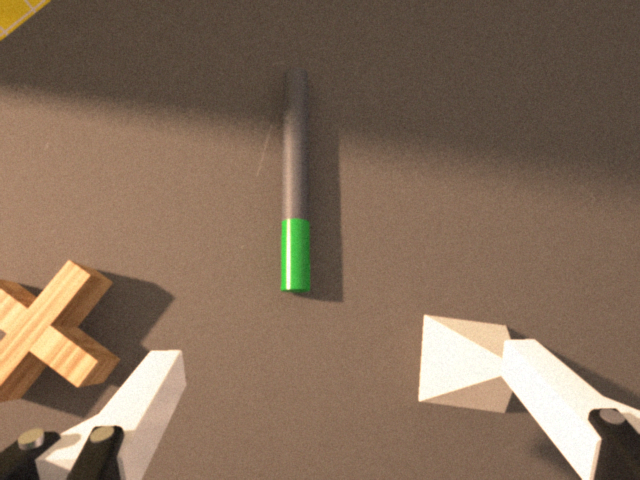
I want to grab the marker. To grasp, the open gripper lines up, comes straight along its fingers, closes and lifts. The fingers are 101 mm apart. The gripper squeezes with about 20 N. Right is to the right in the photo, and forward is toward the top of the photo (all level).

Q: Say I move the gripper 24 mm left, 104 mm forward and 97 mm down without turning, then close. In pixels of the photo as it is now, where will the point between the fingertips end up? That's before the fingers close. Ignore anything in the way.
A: (291, 178)

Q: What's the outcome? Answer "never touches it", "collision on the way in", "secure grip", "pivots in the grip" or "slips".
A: secure grip

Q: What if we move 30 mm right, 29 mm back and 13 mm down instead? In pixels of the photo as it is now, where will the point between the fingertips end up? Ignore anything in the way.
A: (433, 454)

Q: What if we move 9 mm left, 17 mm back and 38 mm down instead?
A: (314, 404)

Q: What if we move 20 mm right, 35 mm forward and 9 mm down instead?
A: (396, 260)

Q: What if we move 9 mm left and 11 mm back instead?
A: (317, 399)
